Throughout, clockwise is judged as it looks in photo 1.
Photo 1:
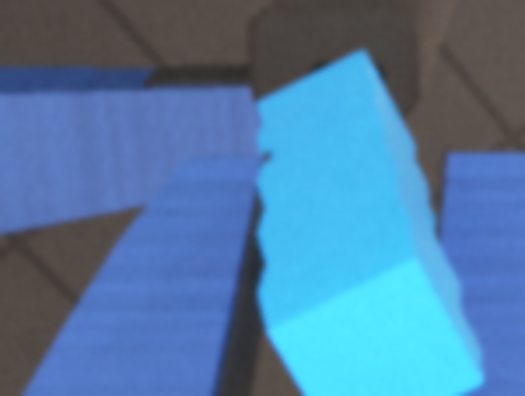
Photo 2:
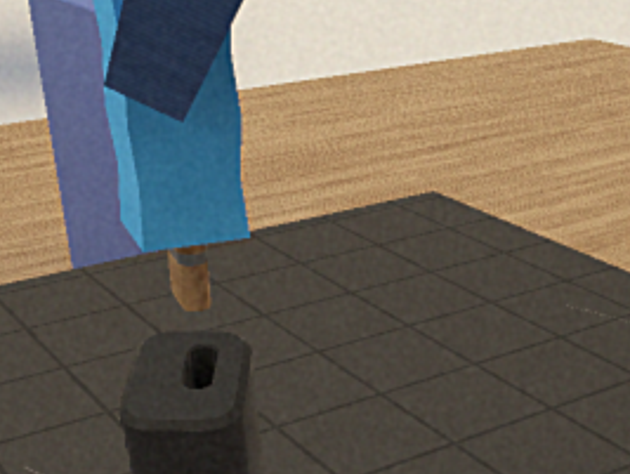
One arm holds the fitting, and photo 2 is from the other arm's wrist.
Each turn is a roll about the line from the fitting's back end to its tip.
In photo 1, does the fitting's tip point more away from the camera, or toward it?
away
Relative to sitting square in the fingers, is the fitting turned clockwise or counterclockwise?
counterclockwise
